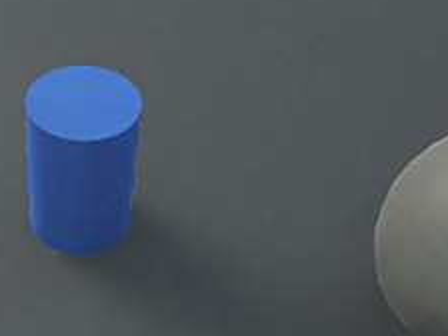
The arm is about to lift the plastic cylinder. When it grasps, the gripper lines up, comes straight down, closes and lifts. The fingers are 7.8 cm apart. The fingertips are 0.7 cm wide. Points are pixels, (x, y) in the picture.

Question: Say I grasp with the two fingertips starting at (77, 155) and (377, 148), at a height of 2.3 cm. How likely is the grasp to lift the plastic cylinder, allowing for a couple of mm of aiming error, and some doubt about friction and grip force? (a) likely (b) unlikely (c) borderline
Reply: b
